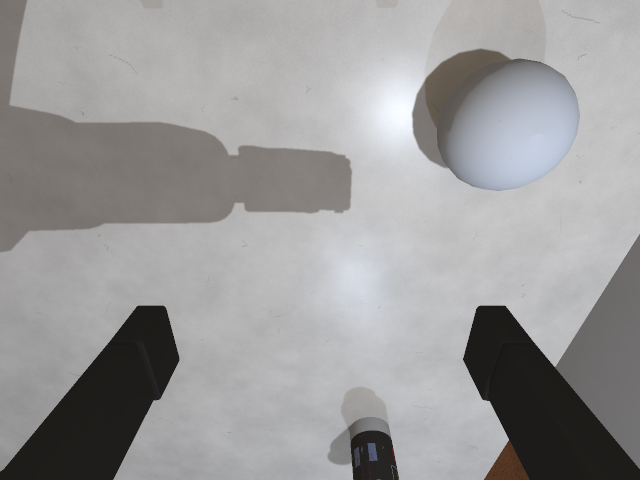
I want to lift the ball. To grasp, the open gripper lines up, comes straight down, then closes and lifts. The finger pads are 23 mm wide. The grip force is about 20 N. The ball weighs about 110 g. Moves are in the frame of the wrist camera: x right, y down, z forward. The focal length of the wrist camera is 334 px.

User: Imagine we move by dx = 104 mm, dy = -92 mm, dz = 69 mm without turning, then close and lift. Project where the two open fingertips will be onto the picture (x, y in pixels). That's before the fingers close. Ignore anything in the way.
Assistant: (414, 134) and (600, 133)

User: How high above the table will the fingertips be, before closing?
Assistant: 41 mm

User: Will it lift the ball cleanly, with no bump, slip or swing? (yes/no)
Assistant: yes

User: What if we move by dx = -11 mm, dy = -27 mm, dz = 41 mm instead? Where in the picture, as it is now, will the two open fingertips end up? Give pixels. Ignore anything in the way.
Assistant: (189, 253) and (408, 252)

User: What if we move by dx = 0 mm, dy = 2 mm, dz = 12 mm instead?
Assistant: (188, 329) and (454, 329)

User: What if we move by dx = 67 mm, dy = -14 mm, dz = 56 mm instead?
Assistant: (351, 276) and (550, 276)

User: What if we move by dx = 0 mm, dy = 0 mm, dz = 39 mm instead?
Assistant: (210, 310) and (431, 310)

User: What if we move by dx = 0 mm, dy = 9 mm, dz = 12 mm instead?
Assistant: (187, 348) and (455, 348)

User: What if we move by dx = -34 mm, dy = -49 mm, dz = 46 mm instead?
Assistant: (144, 207) and (356, 207)

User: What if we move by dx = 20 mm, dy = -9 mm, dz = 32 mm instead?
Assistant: (250, 292) and (480, 292)
